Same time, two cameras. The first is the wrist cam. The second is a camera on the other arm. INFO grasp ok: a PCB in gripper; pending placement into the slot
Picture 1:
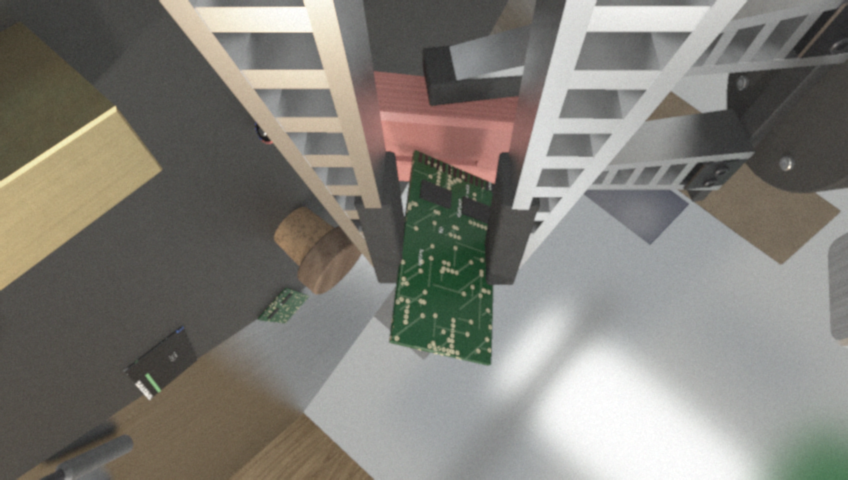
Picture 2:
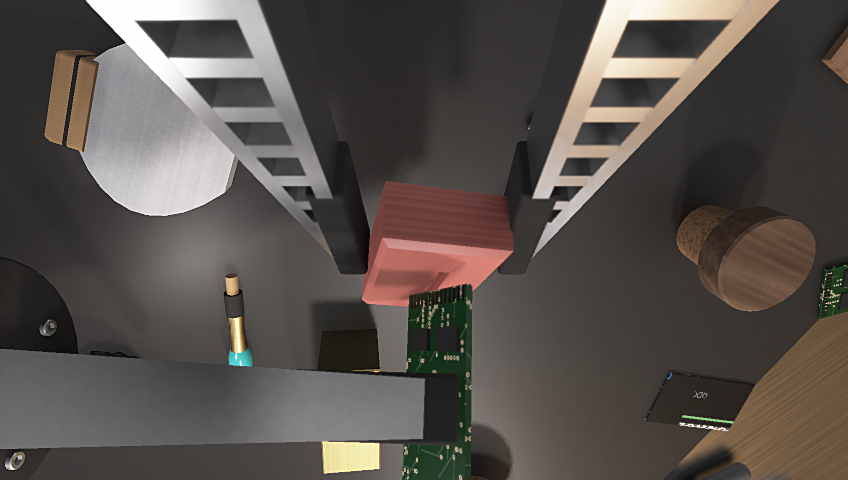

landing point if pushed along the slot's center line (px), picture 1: [455, 162]
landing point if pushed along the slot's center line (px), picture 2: [437, 281]
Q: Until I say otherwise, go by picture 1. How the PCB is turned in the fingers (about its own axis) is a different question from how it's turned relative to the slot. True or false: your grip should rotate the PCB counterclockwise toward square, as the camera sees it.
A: True
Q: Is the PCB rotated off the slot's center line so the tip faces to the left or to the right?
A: right
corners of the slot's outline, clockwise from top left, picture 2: [439, 272], [450, 273], [424, 305], [415, 304]
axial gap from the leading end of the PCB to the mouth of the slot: 0.24 cm
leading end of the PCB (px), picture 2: [437, 290]
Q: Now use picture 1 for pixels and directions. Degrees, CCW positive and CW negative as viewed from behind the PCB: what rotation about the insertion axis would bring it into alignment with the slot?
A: 18°
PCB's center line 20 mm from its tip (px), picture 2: [435, 368]
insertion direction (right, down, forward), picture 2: [0.01, -0.92, 0.38]
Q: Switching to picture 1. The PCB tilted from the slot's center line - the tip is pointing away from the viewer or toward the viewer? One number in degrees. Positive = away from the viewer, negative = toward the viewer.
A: 2
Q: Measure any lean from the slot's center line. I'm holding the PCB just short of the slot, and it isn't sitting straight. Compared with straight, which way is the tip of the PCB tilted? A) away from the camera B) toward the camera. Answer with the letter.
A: A
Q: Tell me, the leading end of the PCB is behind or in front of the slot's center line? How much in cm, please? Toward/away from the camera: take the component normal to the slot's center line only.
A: 0.24 cm behind
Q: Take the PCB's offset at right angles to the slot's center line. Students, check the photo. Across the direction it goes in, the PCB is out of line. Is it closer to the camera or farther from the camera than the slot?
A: Farther
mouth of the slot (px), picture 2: [431, 290]
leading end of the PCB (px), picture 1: [456, 168]
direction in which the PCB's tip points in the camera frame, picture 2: [0.03, -0.97, 0.22]
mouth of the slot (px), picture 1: [429, 160]
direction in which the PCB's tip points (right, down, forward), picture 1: [0.08, -0.89, 0.45]
